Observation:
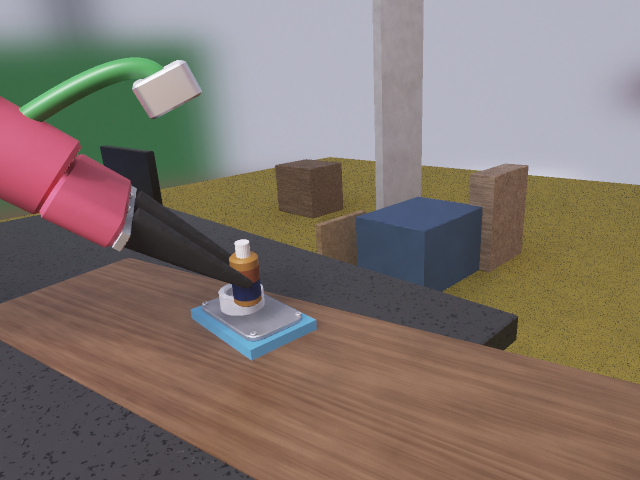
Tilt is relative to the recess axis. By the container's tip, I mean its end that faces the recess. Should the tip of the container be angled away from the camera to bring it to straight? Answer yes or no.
no
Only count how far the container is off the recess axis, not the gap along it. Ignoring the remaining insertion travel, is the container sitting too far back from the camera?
No.
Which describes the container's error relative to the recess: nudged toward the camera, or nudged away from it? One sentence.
It's nudged toward the camera.
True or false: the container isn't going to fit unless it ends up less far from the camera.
False
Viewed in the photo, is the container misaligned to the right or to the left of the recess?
Right
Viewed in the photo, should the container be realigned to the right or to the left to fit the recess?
Left
